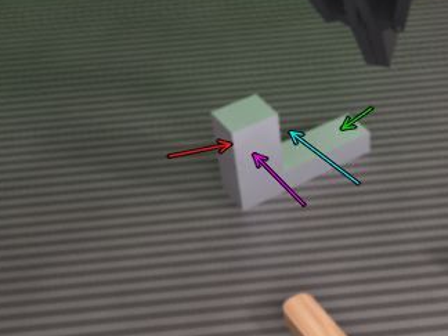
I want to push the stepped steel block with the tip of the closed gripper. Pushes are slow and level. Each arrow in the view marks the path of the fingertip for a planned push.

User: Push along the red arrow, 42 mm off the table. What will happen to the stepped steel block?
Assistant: It slides along with almost no turn.
